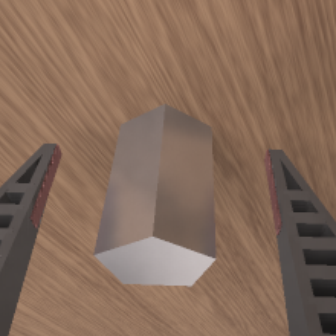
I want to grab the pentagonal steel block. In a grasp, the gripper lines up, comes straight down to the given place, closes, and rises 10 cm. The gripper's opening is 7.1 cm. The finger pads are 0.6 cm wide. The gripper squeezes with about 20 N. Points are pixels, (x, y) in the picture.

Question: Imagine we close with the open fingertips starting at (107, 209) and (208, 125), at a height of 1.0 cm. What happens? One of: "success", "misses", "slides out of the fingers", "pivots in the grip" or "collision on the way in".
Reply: success
